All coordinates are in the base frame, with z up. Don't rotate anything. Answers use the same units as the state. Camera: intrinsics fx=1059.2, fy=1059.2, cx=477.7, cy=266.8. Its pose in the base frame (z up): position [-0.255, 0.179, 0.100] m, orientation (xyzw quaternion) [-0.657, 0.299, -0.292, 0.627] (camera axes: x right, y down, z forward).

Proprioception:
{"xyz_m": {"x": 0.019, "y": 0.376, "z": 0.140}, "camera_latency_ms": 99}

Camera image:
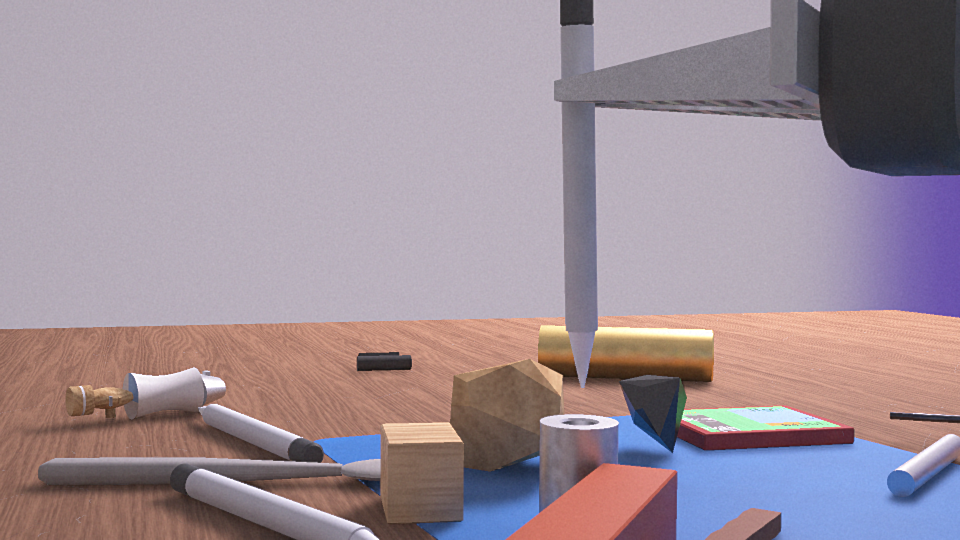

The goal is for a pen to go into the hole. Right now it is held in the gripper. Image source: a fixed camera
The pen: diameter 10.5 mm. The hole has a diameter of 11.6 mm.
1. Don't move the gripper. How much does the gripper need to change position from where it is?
{"x": 0.000, "y": 0.000, "z": 0.000}
